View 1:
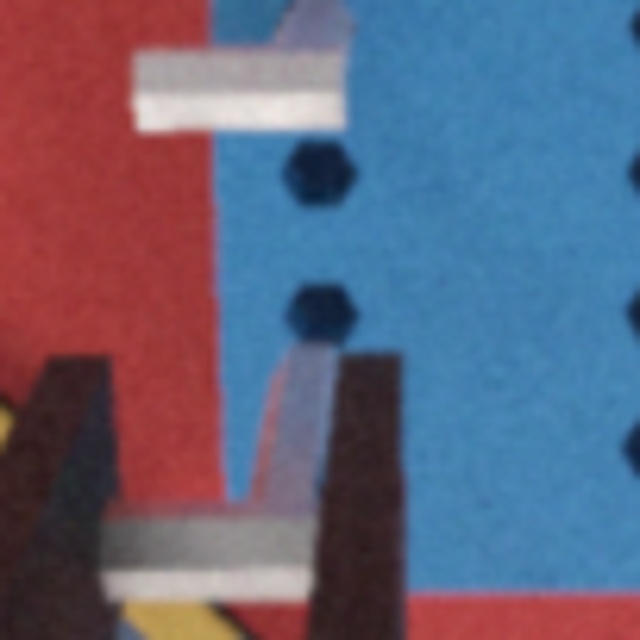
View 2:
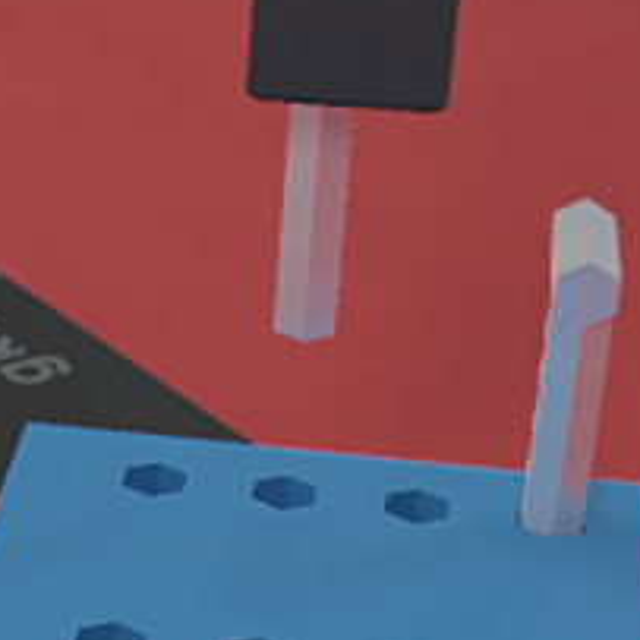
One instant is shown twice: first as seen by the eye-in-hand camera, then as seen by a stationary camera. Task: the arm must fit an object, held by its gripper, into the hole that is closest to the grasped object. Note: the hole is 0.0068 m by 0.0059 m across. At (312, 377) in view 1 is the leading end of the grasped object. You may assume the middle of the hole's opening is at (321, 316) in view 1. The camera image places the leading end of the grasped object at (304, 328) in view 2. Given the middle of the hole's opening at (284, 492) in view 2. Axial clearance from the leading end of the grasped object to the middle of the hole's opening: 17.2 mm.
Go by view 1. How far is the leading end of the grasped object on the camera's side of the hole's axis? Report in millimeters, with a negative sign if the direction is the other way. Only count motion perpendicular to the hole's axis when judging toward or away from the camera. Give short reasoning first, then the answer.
View 1: tip at (312, 377), hole at (321, 316)
View 2: tip at (304, 328), hole at (284, 492)
Let g be the gap along the axis, d the offset away from view 1's camera, and s the offset to the right in view 1
s ≈ 0.0 mm
In view 1 it looks 4.7 mm out along the axis: 0.31 g + 0.95 d = 4.7
In view 2 it looks 14.9 mm out along the axis: 0.87 g + 0.1 d - 0.48 s = 14.9
Solving: g = 17.2 mm, d = -0.7 mm
Answer: 0.7
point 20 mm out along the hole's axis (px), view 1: (309, 397)
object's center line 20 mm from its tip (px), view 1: (298, 476)
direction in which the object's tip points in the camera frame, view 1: [0.03, -0.22, 0.97]
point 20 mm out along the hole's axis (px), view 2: (299, 299)
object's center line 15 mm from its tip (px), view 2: (317, 174)
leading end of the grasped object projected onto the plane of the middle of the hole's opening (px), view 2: (291, 493)
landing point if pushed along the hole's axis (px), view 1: (322, 309)
